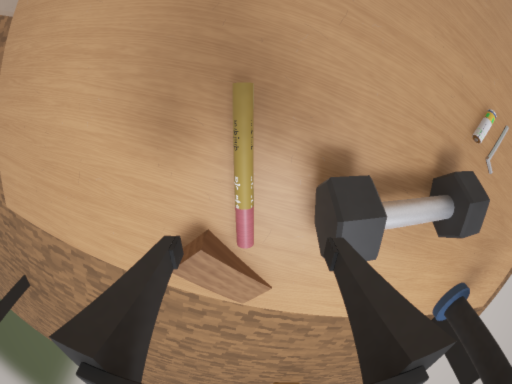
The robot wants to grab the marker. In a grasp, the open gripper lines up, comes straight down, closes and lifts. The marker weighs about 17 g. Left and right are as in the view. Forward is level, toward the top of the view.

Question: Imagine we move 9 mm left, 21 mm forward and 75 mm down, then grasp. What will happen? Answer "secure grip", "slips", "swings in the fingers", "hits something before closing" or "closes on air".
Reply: secure grip
